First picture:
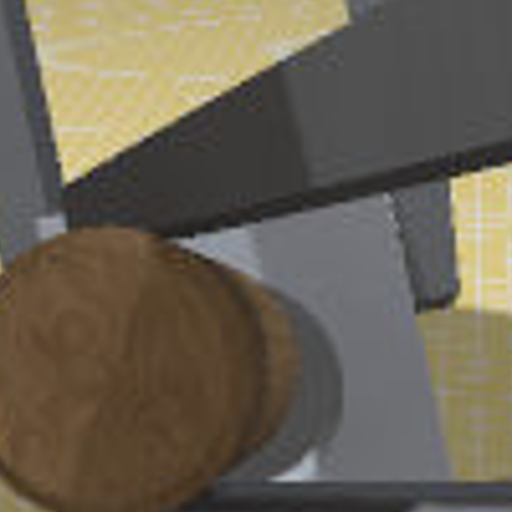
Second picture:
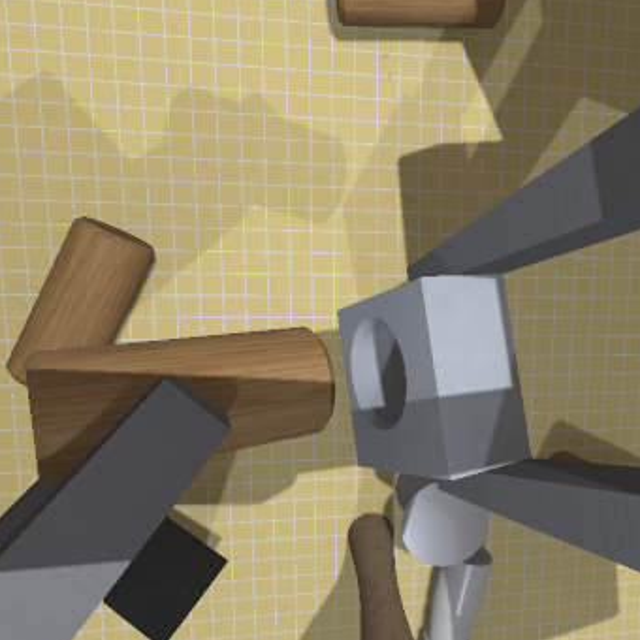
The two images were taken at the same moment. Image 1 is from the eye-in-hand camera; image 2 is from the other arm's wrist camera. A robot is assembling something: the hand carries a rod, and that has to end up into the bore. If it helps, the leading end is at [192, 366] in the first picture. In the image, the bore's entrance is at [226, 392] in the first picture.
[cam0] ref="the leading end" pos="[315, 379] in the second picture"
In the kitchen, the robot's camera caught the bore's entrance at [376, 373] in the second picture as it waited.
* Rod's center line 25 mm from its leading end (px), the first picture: [162, 369]
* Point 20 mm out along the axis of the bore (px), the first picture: [208, 400]
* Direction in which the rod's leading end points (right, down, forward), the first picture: [0.20, 0.04, 0.98]
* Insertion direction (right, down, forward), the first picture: [0.20, 0.02, 0.98]
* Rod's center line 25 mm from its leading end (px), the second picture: [218, 393]
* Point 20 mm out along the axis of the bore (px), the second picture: [312, 383]
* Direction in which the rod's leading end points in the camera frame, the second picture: [0.81, -0.10, 0.57]
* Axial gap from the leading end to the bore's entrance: 21 mm
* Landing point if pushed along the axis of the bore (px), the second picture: [384, 369]
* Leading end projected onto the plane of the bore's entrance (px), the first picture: [212, 360]

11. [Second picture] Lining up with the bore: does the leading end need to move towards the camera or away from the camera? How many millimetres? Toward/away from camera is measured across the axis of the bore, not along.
5 mm away

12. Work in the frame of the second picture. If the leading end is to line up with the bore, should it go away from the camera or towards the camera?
Away

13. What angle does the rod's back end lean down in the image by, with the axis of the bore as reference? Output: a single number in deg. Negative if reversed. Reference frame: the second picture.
0

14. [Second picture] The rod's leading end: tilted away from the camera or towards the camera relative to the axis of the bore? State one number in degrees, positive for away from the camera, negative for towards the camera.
1

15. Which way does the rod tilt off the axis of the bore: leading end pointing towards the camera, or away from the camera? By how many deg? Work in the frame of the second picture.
1° away

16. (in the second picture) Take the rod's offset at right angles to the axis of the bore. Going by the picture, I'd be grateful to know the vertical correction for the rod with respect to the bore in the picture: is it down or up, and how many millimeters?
Down, 1 mm

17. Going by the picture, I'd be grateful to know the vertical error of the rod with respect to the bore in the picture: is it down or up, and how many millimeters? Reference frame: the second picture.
Up, 1 mm
